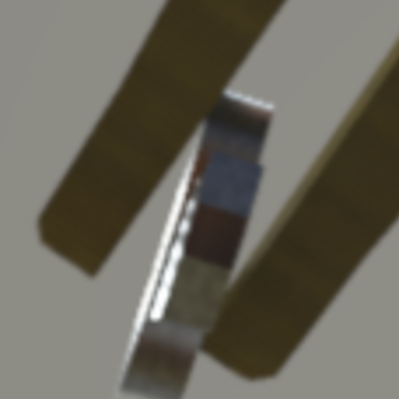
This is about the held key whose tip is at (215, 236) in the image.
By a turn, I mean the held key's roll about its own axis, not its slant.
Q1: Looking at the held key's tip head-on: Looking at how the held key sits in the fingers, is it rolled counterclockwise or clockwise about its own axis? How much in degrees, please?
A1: 16 deg counterclockwise
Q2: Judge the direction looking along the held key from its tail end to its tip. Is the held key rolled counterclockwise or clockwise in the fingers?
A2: Clockwise
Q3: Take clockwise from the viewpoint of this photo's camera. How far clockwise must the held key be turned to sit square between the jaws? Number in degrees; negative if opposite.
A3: 16
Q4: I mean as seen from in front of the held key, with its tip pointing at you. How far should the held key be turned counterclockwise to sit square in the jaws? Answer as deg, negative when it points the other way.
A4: -16
